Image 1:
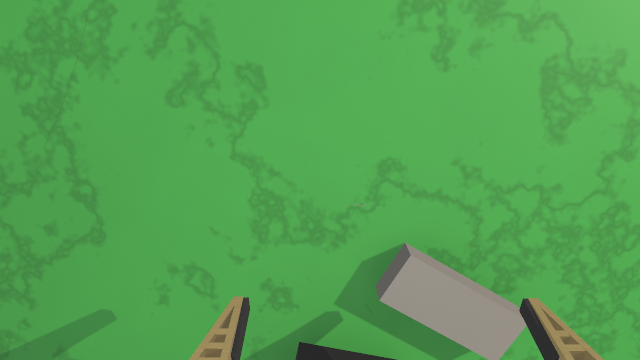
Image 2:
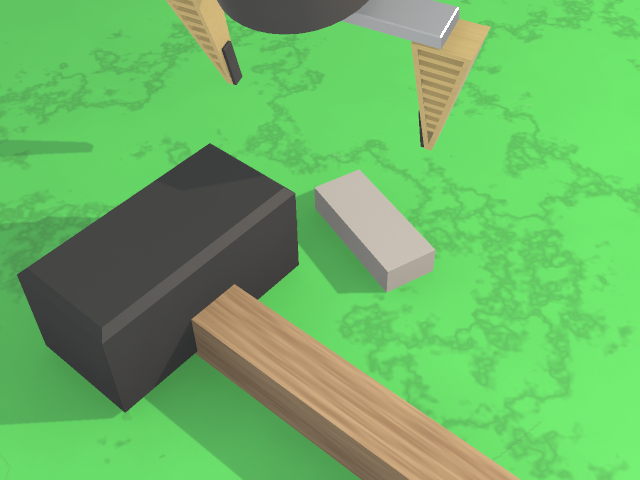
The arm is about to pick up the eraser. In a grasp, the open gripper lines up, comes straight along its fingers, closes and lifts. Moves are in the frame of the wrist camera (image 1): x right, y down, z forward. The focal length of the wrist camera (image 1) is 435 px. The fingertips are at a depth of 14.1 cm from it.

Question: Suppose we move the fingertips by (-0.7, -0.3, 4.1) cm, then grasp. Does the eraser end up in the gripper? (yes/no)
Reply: no
